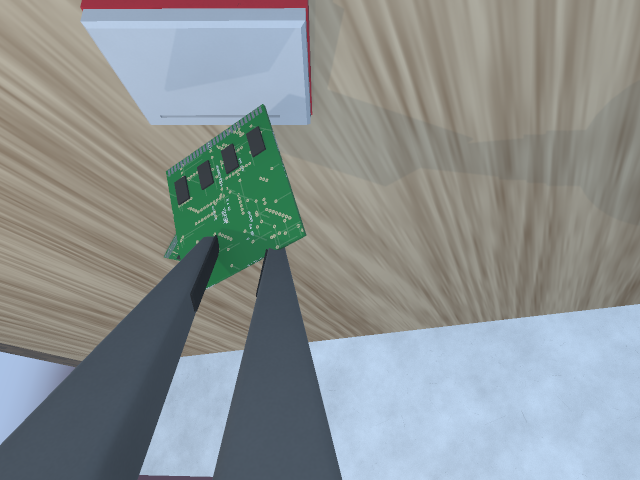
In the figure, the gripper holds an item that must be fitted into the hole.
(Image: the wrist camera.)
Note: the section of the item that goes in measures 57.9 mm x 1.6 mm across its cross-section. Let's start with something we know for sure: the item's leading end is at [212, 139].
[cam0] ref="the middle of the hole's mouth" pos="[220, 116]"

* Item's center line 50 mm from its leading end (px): [235, 235]
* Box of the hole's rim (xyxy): [160, 115, 279, 117]
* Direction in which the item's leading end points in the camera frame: [-0.29, -0.86, 0.41]

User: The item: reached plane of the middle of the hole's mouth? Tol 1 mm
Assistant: No
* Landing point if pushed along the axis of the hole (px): [216, 103]
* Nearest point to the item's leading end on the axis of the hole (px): [216, 151]
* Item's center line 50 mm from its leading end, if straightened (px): [202, 245]

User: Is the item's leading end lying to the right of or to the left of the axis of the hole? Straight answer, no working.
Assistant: Left

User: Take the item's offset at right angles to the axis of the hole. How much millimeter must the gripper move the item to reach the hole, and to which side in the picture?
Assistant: 2.2 mm to the right

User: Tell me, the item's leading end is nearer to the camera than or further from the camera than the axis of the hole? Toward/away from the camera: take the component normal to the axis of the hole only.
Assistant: Nearer

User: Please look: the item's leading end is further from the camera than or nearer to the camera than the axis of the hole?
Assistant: Nearer

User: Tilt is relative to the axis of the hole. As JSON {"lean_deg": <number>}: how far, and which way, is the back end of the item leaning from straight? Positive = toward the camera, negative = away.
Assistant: {"lean_deg": 11}

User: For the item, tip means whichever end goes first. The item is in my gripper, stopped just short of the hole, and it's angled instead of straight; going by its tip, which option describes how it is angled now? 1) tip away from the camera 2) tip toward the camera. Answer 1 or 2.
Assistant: 1

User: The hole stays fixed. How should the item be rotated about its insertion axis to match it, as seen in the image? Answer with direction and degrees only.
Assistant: clockwise 28 degrees

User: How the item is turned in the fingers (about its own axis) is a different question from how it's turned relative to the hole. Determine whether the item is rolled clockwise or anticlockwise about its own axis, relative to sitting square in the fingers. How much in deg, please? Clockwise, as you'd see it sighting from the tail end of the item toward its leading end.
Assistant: Anticlockwise, 28°
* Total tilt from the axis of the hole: 18°
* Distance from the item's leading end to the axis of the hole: 10.1 mm
